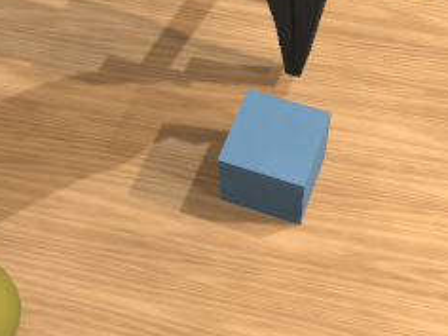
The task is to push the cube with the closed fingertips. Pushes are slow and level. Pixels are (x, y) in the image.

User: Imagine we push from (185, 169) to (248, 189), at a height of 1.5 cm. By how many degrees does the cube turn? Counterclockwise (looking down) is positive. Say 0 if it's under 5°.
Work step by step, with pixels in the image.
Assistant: In the image, it goes mostly right.
The center of mass is at (274, 157). Projected to the push's height, it's at (274, 163).
The push's line passes below the center of mass.
Pushing right, below the center of mass, turns it counterclockwise.
Answer: 19
